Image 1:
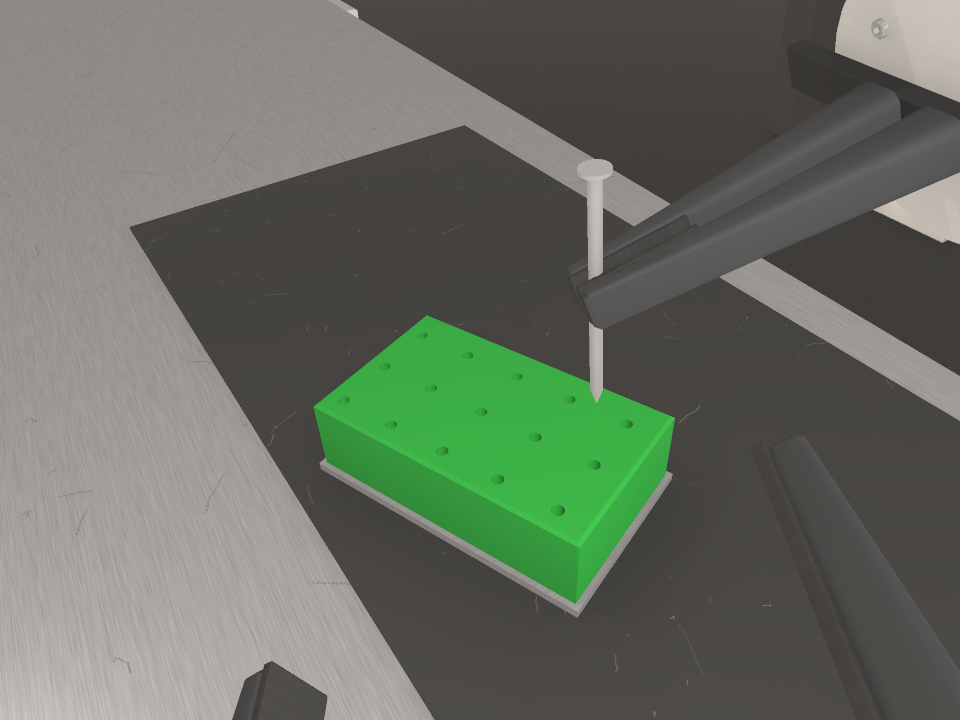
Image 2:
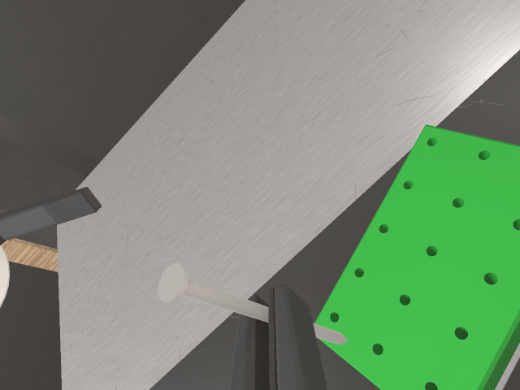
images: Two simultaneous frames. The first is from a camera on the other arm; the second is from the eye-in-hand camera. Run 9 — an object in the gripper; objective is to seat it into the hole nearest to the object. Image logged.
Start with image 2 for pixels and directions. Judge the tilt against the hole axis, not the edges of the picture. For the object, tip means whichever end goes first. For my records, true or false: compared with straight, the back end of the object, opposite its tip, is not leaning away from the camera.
False
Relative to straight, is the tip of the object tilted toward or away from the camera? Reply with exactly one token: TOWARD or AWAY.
TOWARD
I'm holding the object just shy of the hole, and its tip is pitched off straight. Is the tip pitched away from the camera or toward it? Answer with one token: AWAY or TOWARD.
TOWARD
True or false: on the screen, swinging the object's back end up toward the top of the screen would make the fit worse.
True
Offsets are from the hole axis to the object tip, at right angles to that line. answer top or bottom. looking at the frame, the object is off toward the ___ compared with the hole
top
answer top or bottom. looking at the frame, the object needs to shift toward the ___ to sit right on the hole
bottom
